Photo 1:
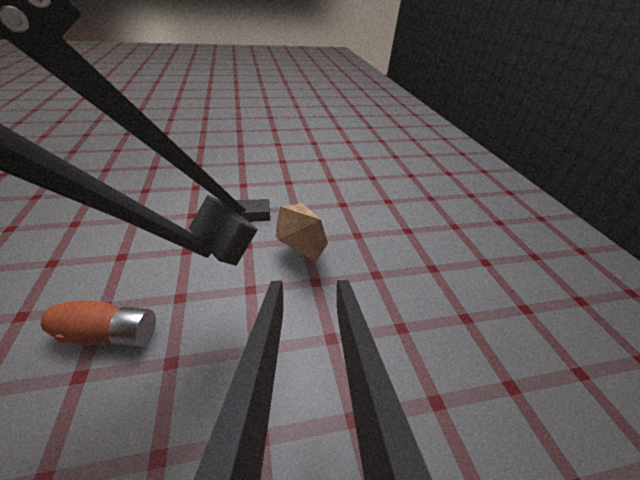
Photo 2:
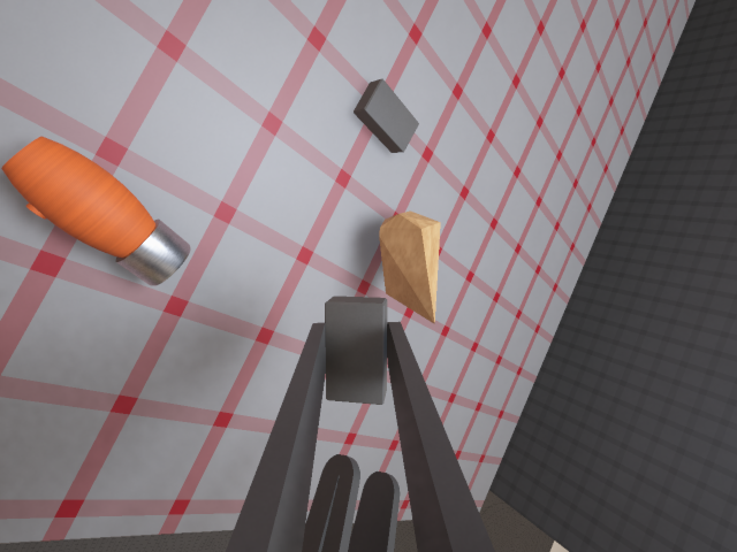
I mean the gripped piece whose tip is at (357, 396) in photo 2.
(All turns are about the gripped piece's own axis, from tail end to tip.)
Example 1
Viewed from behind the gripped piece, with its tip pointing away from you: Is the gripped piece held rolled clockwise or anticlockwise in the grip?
clockwise
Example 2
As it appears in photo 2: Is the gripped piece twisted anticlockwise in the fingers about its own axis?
no
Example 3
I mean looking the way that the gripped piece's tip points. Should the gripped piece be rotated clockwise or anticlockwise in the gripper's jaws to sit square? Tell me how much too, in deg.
11° anticlockwise
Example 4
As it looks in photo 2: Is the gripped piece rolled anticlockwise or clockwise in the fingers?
clockwise
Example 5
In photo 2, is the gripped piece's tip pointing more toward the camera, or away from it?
away
